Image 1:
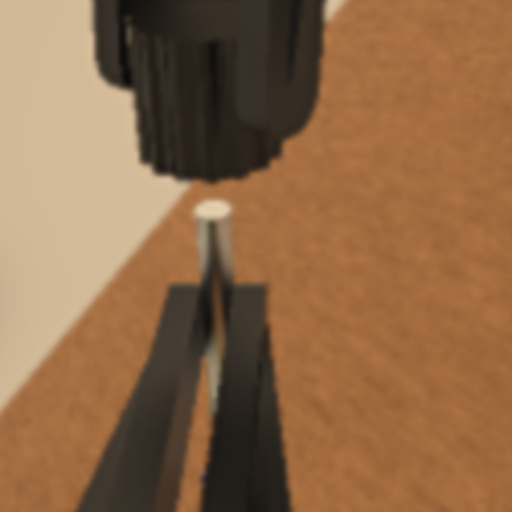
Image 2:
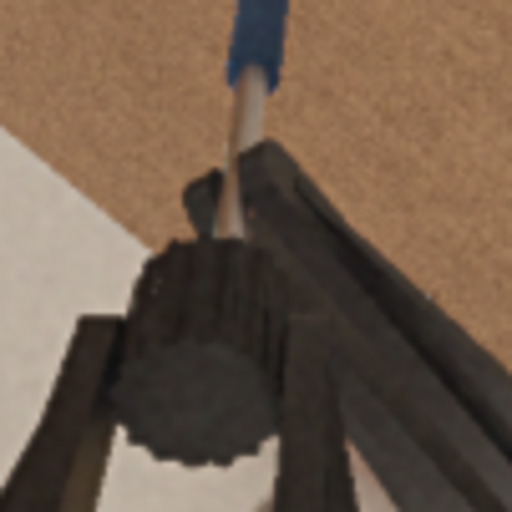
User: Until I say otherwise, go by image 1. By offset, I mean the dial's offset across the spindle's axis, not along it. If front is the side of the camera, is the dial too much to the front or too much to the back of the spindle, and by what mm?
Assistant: Too much to the back, 1.9 mm.
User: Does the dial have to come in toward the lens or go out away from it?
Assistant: in
